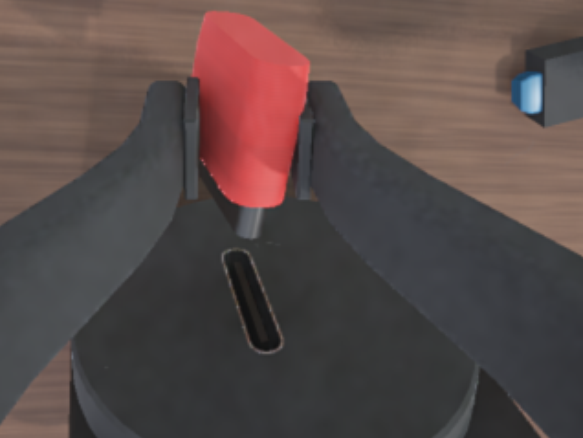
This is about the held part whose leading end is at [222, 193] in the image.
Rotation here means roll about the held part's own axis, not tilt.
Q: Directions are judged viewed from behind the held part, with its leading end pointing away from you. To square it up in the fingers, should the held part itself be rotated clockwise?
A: yes

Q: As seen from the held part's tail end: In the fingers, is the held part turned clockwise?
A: no

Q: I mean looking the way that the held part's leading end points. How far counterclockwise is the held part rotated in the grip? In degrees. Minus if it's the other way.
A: +20

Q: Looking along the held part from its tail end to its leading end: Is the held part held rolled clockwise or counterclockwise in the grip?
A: counterclockwise
